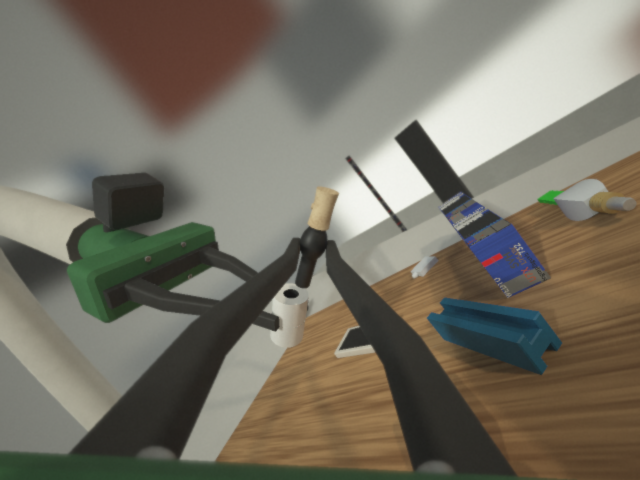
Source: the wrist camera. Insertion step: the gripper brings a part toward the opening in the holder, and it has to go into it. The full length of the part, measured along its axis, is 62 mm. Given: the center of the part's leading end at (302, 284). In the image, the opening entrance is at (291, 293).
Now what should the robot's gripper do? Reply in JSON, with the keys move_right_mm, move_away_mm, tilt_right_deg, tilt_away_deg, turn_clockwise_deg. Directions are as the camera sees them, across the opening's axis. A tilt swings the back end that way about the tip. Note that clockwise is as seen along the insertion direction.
{"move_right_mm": -6.6, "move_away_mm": 12.7, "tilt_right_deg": -7, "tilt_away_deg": 0, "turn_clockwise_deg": 0}
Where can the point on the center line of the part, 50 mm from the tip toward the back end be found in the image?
(322, 210)
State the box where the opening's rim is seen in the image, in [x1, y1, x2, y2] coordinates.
[283, 289, 298, 298]
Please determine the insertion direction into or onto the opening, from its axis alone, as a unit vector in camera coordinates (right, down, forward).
[-0.13, 0.90, 0.41]
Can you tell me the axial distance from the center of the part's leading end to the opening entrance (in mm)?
17.5 mm
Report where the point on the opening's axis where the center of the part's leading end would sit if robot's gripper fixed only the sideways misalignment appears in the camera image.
(293, 272)
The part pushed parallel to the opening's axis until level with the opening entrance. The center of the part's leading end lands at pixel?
(299, 306)
